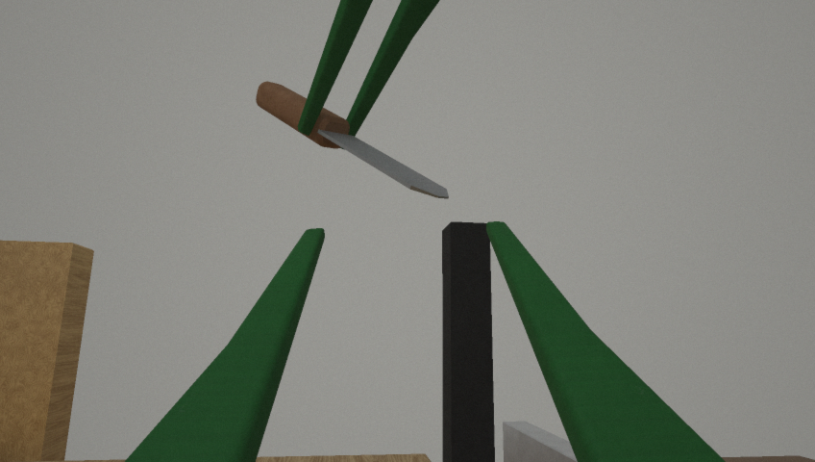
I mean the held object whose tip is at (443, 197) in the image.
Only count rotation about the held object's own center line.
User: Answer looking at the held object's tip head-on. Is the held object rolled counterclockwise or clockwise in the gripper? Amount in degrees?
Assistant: counterclockwise, 10°
